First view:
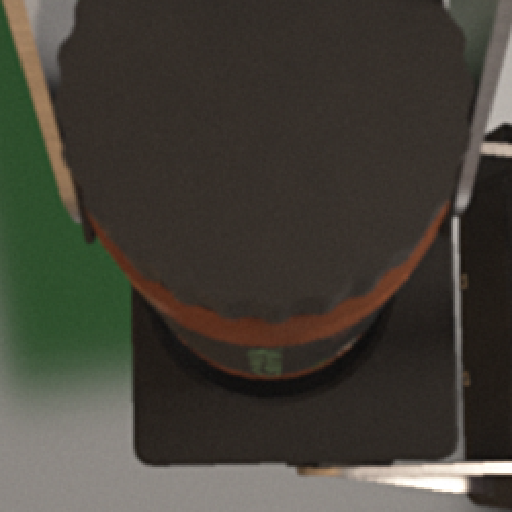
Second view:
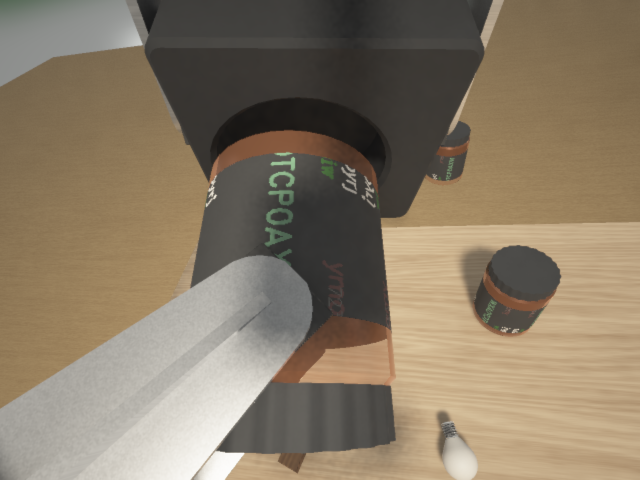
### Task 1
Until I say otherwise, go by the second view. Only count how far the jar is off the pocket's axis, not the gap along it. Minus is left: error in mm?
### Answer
-2.4 mm

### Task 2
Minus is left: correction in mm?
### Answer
2.4 mm

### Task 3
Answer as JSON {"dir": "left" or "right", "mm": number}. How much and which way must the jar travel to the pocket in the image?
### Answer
{"dir": "right", "mm": 2.4}
